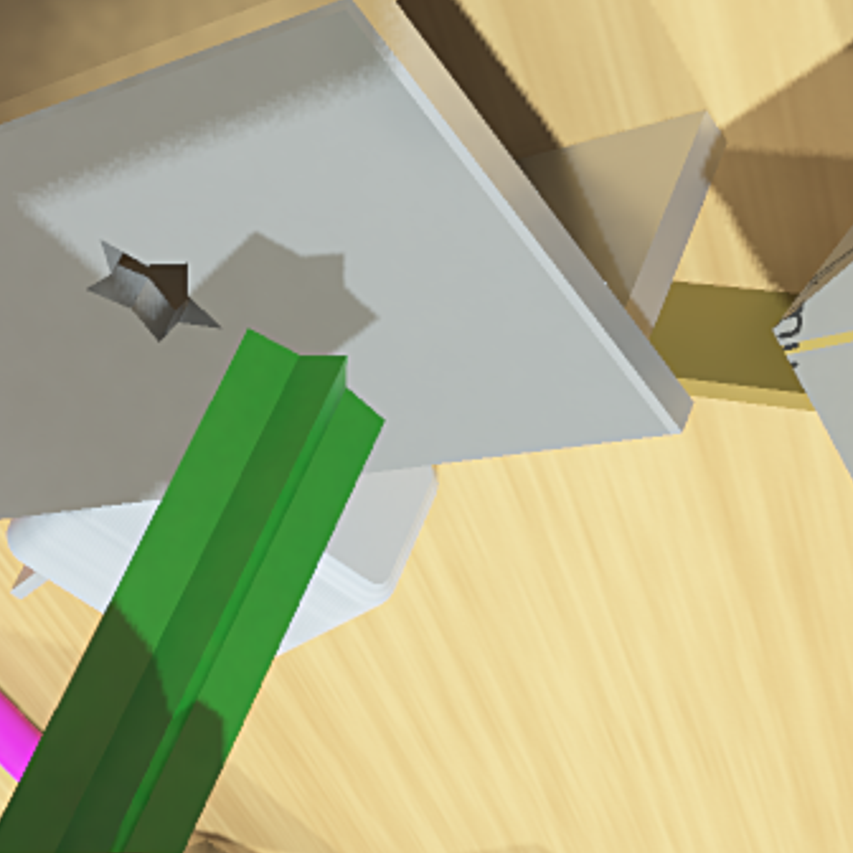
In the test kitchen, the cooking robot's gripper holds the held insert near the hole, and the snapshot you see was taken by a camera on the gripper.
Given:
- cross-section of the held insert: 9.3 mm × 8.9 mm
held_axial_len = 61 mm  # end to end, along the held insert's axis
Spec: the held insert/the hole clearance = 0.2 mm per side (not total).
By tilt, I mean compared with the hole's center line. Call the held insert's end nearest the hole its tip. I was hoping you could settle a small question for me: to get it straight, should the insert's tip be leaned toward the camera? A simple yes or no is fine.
No
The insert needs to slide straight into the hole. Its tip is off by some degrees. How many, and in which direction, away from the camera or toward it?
3.8 degrees, toward the camera.
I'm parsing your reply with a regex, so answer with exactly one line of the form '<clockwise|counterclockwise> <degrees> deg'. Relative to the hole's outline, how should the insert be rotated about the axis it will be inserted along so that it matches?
clockwise 2.6 deg
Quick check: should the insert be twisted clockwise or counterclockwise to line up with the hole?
clockwise
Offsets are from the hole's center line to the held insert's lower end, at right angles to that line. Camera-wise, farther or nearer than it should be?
Nearer
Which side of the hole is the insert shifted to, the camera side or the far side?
The camera side, 17.9 mm.
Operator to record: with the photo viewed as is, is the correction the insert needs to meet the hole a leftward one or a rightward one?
Leftward
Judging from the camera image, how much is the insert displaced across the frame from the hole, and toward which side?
10.7 mm toward the right
